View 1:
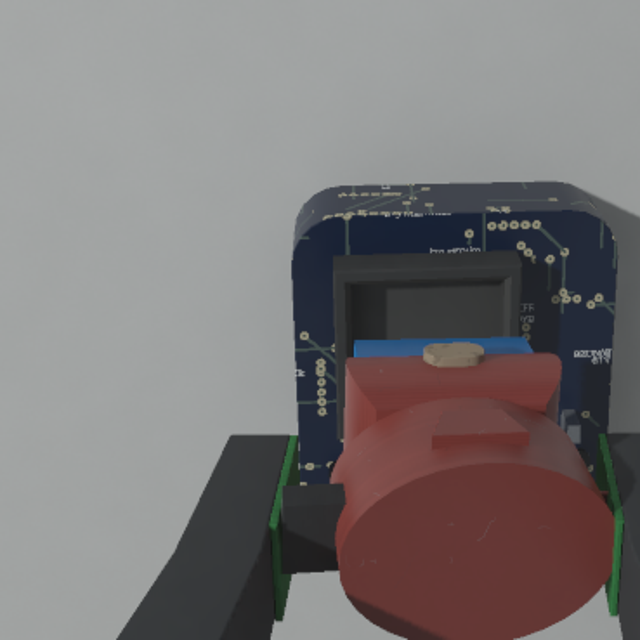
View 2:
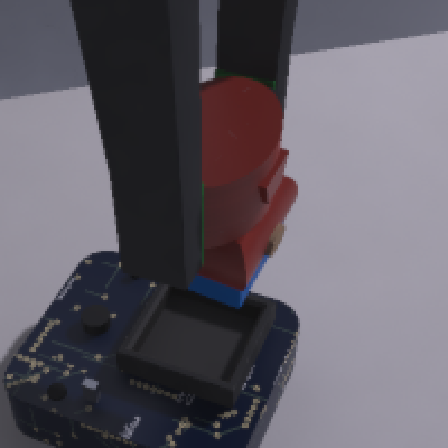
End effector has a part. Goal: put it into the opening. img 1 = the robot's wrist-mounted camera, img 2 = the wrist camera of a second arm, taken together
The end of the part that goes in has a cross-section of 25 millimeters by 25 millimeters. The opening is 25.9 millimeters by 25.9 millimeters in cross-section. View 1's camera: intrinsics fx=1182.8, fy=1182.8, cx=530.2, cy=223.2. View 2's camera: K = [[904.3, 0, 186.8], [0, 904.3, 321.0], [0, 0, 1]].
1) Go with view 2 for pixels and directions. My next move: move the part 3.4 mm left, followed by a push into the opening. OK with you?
Not yet. Swing the part's tail end 4° away from the camera, pivoting on its tip. Roll it 3° counterclockwise, as seen from its tail end. Then make that move, and push it straight in.

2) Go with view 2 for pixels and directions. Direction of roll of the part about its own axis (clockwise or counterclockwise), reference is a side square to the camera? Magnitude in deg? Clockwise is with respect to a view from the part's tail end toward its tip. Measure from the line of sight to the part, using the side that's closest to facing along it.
clockwise, 23°

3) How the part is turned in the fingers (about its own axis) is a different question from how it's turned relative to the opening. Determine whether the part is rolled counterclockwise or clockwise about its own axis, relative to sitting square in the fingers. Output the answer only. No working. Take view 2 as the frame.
clockwise
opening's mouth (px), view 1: (428, 354)
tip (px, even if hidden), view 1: (435, 413)
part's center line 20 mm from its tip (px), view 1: (457, 479)
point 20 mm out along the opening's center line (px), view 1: (438, 410)
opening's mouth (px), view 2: (198, 326)
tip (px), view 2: (212, 254)
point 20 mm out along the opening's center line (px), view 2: (197, 272)
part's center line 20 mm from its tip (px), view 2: (215, 194)
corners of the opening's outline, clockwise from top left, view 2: (172, 278), (262, 305), (226, 379), (131, 347)
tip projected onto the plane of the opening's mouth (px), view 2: (211, 327)
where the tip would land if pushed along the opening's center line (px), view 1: (423, 337)

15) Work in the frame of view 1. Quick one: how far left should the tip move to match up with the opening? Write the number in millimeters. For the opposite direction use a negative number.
-0.5

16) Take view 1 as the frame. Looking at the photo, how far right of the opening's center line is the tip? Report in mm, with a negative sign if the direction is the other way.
-0.5

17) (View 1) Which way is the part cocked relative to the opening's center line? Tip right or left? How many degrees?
left, 4°

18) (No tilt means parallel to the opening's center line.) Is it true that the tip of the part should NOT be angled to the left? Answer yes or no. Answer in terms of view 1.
yes
